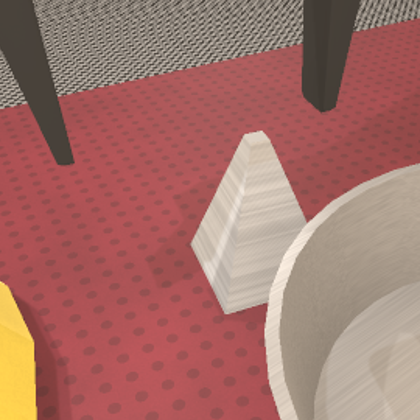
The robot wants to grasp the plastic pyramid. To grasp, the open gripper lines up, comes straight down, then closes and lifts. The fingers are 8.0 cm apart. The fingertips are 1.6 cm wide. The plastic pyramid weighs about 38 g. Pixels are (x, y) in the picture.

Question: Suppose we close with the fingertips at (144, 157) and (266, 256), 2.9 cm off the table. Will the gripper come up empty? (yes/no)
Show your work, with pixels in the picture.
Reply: Way in: clear.
The fingers overlap it by 1.5 cm from their tips.
They meet a corner or a slope.
That's too steep for friction to hold.
Answer: yes
